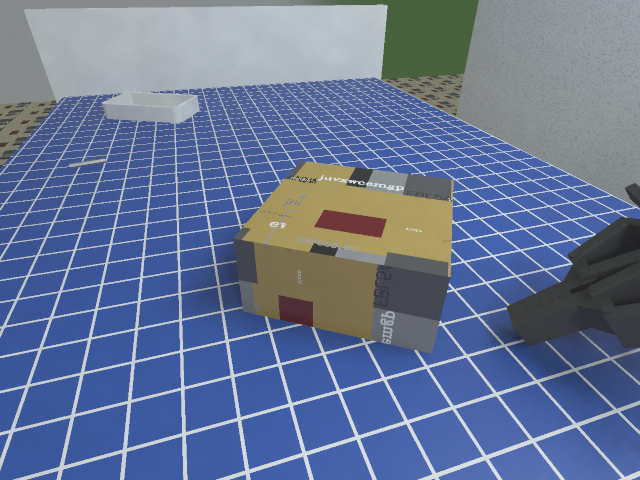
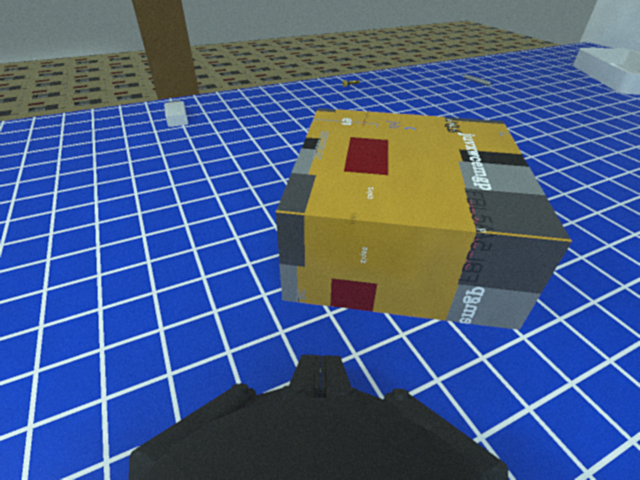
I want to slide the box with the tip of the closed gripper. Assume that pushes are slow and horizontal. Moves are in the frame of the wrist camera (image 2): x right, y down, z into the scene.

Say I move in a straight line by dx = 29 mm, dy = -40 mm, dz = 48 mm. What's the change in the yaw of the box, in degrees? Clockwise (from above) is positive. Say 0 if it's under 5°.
0

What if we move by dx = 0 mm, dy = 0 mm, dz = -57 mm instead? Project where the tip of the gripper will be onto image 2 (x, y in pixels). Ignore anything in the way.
[320, 471]

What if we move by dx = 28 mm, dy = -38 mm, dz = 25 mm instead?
[381, 274]

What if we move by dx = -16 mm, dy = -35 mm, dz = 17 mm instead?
[283, 283]
